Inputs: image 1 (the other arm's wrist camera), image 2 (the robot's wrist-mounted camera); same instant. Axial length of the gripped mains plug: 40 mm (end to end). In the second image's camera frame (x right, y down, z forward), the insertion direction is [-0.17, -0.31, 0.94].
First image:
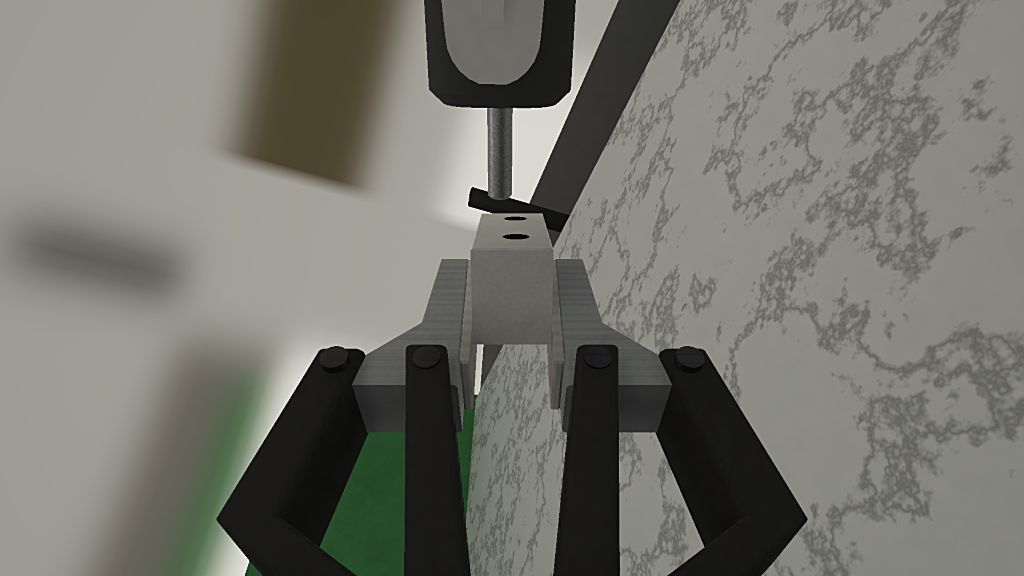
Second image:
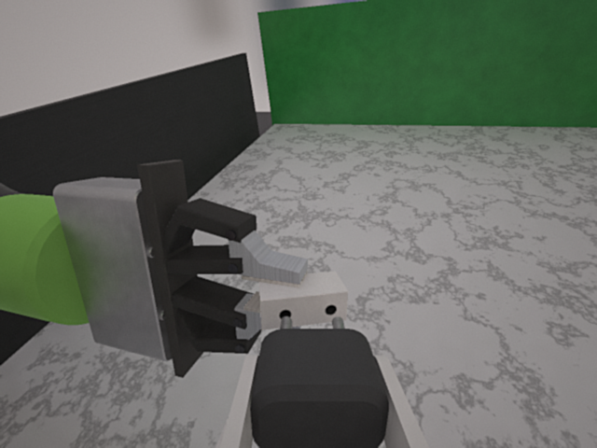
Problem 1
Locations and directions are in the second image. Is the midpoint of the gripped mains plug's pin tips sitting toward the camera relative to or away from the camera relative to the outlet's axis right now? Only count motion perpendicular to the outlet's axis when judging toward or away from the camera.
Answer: toward
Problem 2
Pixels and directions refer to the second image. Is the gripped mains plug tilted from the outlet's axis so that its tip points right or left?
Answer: right
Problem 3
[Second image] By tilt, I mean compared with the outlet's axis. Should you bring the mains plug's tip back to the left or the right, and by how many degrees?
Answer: The left, 10°
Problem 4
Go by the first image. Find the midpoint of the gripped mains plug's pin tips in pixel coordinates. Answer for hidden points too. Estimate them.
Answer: [500, 182]
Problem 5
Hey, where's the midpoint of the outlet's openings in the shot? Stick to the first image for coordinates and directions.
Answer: [515, 226]
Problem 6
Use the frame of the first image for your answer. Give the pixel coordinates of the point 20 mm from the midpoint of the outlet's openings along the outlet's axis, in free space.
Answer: [515, 125]
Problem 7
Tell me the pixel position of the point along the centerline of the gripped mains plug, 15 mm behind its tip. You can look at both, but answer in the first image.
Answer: [500, 103]
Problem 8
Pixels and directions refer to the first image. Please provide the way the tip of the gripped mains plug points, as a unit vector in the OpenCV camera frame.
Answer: [-0.01, 0.89, 0.46]
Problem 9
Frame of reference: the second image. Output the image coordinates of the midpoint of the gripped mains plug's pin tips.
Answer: [311, 320]
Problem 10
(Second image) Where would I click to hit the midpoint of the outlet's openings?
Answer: [308, 312]
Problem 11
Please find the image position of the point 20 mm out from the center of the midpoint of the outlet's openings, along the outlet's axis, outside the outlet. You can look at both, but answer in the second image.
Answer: [320, 348]
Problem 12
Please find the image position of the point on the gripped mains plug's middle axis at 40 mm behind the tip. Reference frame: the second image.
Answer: [319, 431]
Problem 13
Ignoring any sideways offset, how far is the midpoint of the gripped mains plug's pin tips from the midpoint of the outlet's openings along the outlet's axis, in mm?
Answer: 9.1 mm
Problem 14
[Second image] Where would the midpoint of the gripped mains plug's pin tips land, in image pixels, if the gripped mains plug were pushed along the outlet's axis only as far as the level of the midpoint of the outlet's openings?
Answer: [307, 306]
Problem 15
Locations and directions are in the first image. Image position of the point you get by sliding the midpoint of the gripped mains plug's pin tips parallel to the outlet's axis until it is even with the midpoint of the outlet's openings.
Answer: [501, 227]
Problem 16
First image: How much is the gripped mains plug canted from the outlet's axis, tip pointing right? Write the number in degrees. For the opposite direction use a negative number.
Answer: 0
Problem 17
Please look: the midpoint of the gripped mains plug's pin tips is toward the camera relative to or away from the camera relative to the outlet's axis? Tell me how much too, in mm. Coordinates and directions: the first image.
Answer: toward, 0.6 mm
